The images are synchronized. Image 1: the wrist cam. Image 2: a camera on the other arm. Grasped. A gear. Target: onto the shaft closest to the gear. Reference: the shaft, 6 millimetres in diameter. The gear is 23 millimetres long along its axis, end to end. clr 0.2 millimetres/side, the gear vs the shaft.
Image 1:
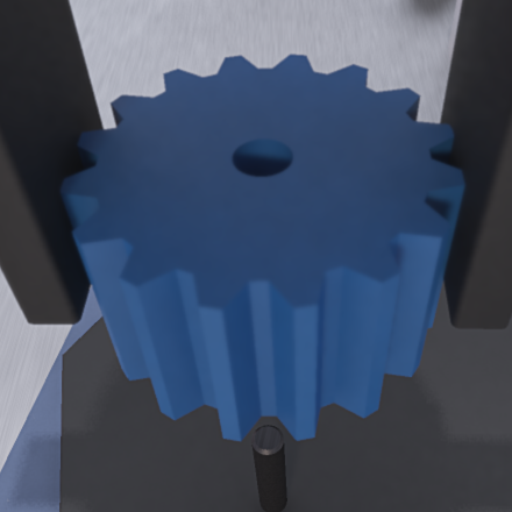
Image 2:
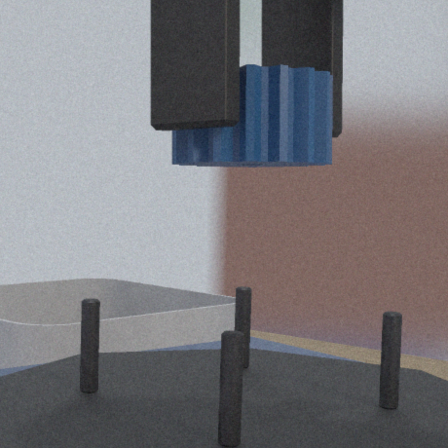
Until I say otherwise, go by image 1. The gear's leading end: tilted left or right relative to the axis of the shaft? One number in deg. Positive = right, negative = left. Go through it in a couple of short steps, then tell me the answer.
Leading end at [270, 299]
20 mm back along its center line: [263, 178]
If it were straight, that would be at [263, 183]
The difference has a component of 0.9 px right
At about 9.31 px/mm, that's 0.9 / 9.31 = 0.1 mm
Its rear end leans asin(0.1 / 20) = 0° that way
Answer: 0

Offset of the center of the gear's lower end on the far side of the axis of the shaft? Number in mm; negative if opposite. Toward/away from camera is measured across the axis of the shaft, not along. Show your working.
Image 1: leading end at [270, 299], shaft at [267, 438]
Image 2: leading end at [251, 164], shaft at [232, 332]
Let g be the gap along the axis, d the offset away from image 1's camera, and s the offset to the right in image 1
s ≈ 2.2 mm
In image 1 it looks 17.6 mm out along the axis: 0.45 g + 0.89 d - 0.02 s = 17.6
In image 2 it looks 43.7 mm out along the axis: 0.98 g + 0.09 d + 0.15 s = 43.7
Solving: g = 44.5 mm, d = -2.7 mm
Answer: -2.7

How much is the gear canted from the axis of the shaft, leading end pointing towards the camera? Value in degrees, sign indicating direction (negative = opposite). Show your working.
If it were straight, the gear would be seen about 39° from end-on
It's seen about 41° from end-on
Its rear end leans 41 - 39 = 2° away from the camera, so its leading end points towards the camera
Answer: 2

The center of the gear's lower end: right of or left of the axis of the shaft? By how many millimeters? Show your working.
Leading end at [270, 299], shaft at [267, 438]
Gap along the axis ≈ 44.3 mm
Pushed straight on, it lands at [280, 450]
Its miss has a component of 11.9 px right
Scale that way ≈ 5.45 px/mm
Offset = 11.9 / 5.45 = 2.2 mm
Answer: right, 2.2 mm

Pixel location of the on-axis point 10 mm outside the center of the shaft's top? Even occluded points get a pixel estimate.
[265, 411]

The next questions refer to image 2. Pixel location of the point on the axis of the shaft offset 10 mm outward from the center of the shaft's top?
[234, 294]

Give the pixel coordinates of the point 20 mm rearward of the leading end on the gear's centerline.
[251, 87]

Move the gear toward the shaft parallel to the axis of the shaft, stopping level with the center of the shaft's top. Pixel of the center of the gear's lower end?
[245, 332]
